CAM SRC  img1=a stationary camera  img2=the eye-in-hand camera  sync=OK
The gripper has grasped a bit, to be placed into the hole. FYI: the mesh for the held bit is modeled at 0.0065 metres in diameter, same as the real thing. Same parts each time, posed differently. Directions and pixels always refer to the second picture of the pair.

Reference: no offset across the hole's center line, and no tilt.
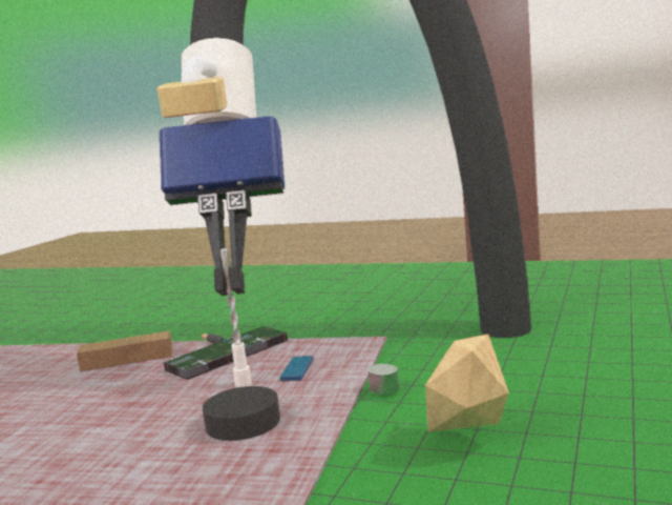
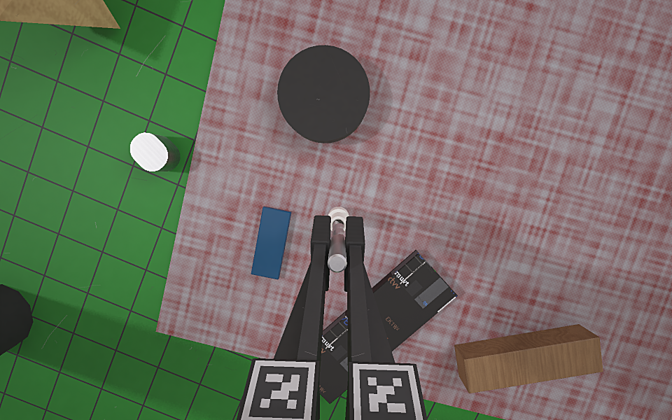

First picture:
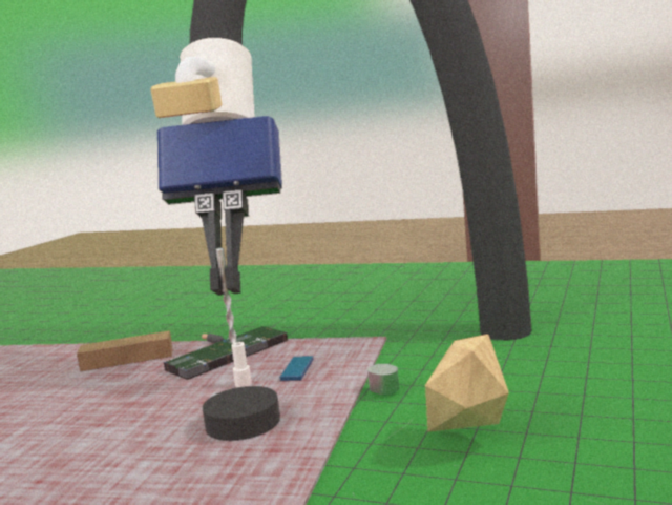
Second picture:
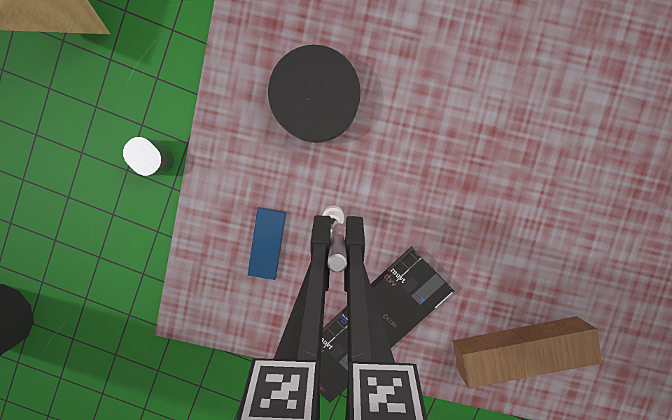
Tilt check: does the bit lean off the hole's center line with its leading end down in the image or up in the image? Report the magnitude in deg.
0 deg

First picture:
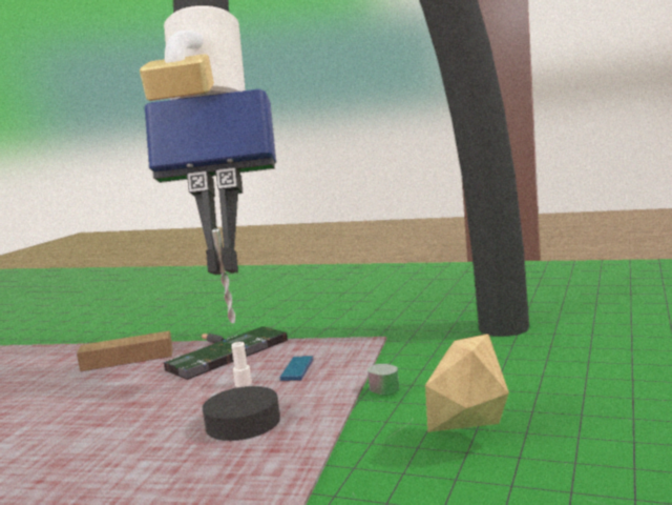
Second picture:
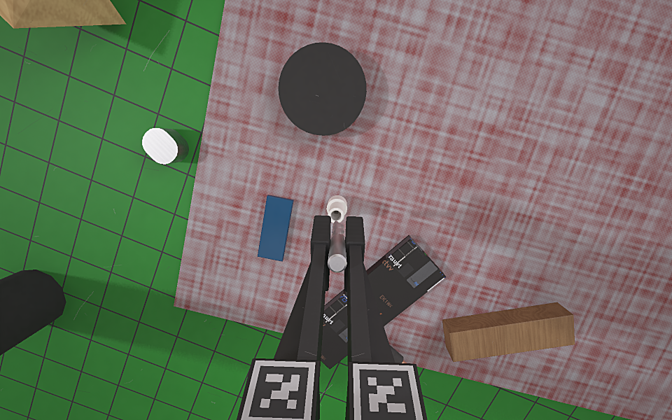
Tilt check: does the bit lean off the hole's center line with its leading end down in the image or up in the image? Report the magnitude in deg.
Down, 6 deg
